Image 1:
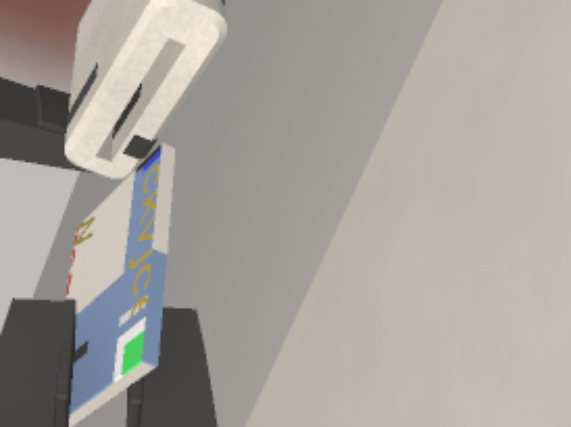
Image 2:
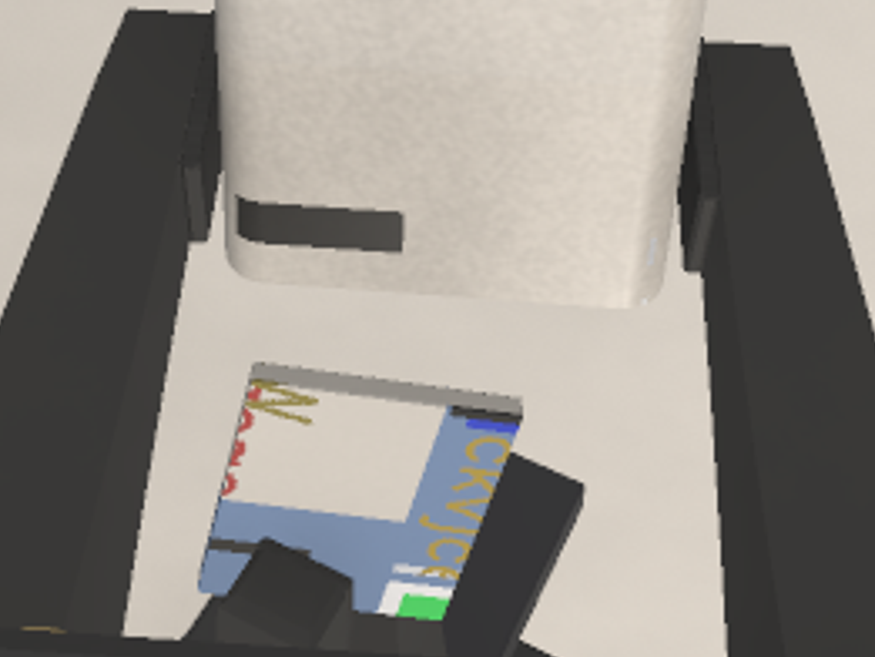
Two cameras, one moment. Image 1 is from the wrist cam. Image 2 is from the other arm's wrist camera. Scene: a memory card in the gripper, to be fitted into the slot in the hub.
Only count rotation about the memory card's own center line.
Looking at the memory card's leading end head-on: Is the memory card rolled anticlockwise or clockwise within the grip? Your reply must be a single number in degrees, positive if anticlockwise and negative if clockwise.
27
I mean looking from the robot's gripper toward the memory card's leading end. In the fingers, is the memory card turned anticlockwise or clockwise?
Clockwise
